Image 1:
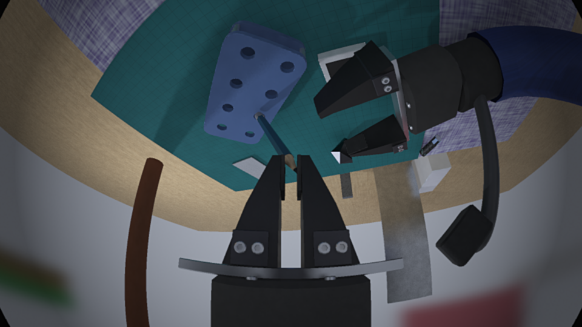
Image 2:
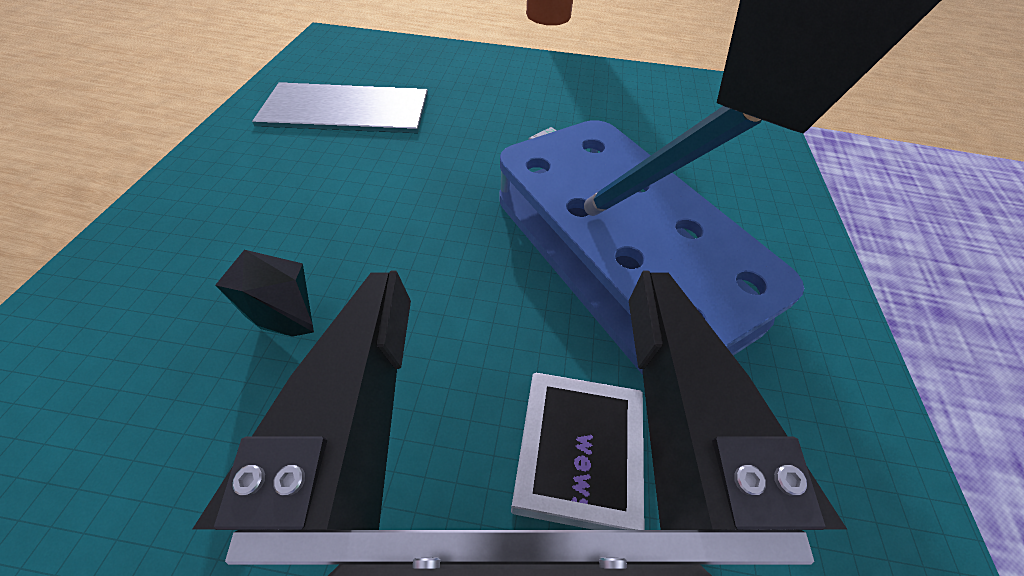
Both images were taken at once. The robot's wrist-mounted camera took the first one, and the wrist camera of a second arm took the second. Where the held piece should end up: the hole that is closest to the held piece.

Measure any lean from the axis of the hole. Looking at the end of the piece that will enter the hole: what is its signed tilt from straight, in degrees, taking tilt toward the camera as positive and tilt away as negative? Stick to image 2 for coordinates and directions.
-29.6°
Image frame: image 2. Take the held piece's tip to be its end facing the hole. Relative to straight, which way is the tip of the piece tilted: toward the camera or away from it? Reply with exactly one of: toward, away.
away
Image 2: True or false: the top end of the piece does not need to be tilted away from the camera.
False
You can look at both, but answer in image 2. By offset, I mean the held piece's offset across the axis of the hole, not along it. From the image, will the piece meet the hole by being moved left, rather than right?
Yes
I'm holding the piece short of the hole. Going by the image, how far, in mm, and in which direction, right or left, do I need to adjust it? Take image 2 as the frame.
5.2 mm, left
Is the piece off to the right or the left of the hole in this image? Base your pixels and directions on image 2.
The right
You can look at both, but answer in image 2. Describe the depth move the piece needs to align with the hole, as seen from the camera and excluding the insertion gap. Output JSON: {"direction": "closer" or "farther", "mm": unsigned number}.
{"direction": "farther", "mm": 2.0}
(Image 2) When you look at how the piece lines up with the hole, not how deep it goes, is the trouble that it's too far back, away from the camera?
No
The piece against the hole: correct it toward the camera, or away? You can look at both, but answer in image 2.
away
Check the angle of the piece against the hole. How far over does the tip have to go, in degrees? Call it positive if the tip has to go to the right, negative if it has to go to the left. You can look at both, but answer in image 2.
+19.0°
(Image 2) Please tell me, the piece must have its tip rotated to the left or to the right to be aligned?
To the right.
